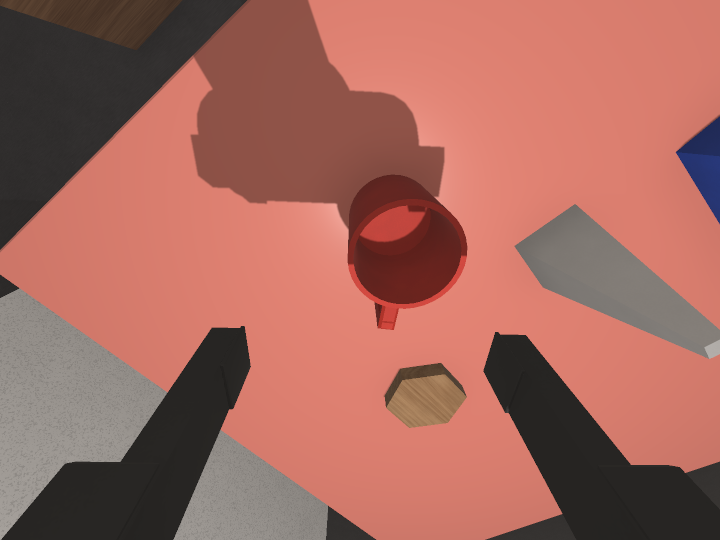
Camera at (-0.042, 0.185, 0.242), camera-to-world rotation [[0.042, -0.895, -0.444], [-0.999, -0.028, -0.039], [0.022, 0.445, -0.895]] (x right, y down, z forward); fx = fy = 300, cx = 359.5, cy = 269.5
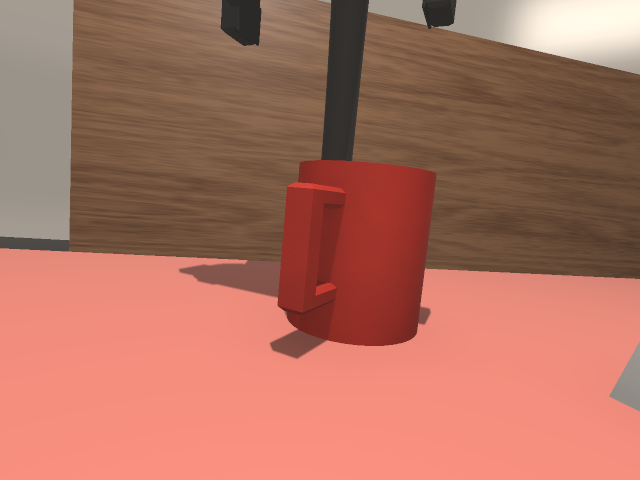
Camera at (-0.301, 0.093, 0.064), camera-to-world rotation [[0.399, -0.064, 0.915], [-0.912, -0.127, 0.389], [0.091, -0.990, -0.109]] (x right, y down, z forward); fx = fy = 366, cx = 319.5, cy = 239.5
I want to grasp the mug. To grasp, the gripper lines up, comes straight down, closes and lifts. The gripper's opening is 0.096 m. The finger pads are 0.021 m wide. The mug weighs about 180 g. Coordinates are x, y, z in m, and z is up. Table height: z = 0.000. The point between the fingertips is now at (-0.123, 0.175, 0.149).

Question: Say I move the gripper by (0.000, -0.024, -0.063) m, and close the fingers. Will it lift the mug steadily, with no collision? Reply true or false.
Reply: false

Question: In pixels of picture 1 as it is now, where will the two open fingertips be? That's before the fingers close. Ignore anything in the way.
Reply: (324, 274) and (486, 279)

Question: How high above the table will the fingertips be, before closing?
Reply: 0.086 m

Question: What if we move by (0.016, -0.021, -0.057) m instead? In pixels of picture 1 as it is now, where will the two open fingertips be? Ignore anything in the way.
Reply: (317, 253) and (491, 259)

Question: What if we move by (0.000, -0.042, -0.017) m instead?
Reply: (354, 323) and (562, 328)

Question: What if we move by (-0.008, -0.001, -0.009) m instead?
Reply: (259, 348) and (478, 352)

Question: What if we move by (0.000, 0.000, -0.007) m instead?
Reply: (253, 335) and (482, 340)
